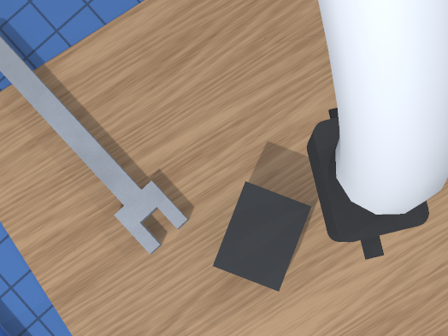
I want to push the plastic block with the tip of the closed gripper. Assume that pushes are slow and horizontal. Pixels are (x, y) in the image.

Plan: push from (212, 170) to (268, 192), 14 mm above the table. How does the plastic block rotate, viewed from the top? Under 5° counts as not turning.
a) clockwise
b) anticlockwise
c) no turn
a
